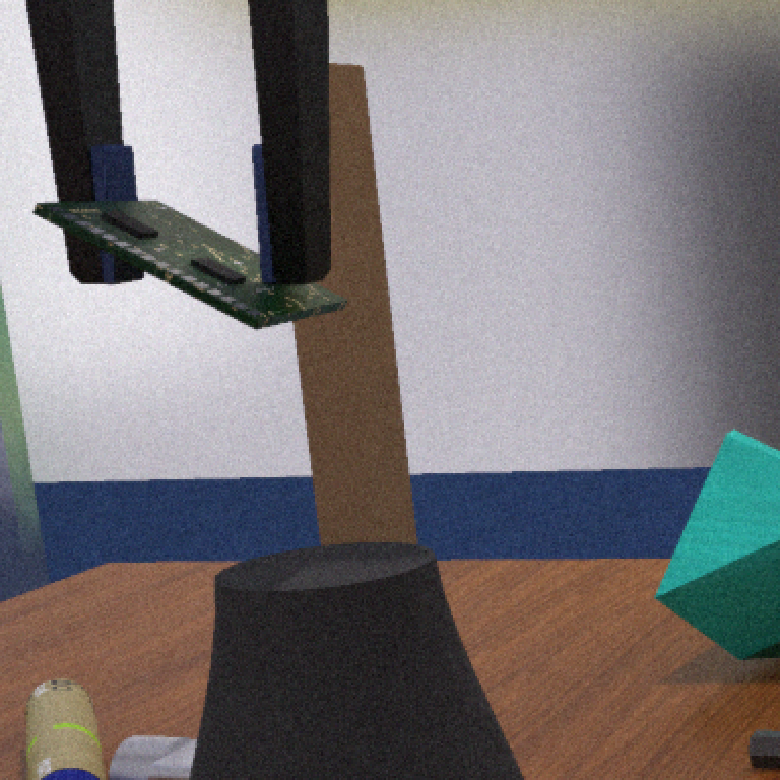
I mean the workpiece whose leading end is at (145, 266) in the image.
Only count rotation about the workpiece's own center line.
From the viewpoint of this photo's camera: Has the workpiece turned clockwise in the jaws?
yes
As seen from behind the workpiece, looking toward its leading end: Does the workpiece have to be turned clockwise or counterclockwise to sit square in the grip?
clockwise
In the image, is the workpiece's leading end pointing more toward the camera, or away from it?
toward
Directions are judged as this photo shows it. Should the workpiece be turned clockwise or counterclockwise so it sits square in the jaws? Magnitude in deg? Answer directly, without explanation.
counterclockwise, 27.6 deg
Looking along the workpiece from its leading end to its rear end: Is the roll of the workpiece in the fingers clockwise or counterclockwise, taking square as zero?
clockwise
